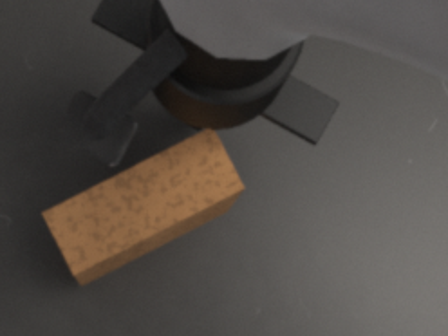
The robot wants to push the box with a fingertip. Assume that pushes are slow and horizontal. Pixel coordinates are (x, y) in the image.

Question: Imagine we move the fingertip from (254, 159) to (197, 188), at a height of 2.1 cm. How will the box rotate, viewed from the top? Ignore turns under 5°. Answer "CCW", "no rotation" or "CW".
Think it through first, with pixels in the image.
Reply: In the image, it goes mostly left.
The center of mass is at (142, 212). Projected to the push's height, it's at (141, 217).
The push's line passes through the center of mass.
Pushing left, through the center of mass, slides it with almost no turn.
Answer: no rotation
